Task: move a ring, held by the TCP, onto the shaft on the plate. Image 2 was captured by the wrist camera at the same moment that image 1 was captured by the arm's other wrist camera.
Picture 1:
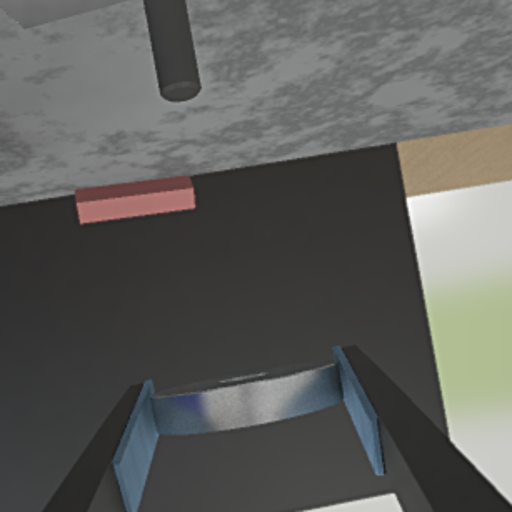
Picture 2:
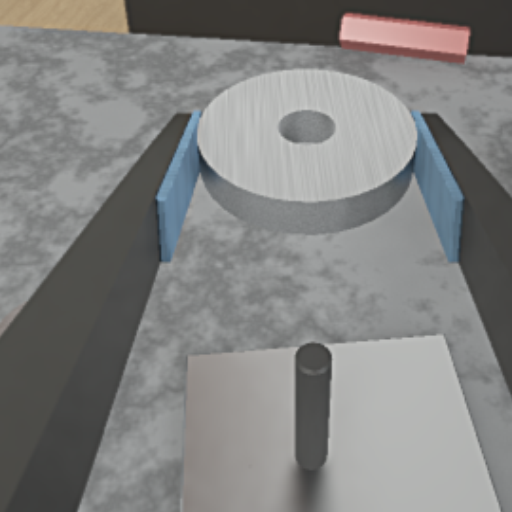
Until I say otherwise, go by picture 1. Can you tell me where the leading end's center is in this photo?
(243, 377)

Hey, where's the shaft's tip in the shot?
(181, 94)

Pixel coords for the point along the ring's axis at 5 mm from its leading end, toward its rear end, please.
(247, 399)

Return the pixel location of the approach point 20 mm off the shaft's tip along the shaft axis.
(197, 181)

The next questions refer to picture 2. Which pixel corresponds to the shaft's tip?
(313, 356)

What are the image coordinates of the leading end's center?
(306, 159)

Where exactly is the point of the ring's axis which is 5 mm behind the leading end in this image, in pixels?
(306, 139)

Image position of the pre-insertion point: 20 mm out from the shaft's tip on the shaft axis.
(314, 304)

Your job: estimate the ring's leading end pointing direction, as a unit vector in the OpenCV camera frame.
[0.00, 0.83, 0.55]

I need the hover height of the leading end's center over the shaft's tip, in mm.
65.8 mm

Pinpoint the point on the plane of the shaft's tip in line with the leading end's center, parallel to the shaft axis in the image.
(303, 363)

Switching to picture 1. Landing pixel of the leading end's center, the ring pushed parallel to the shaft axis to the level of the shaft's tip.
(191, 89)

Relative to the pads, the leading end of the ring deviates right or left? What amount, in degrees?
0 degrees

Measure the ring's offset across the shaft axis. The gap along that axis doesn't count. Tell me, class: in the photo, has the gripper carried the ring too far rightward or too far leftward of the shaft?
It has carried it too far rightward.

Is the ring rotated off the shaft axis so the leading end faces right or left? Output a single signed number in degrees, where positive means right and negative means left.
0

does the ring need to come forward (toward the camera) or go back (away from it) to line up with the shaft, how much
back, 2.1 mm

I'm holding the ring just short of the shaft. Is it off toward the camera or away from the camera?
It's off toward the camera.
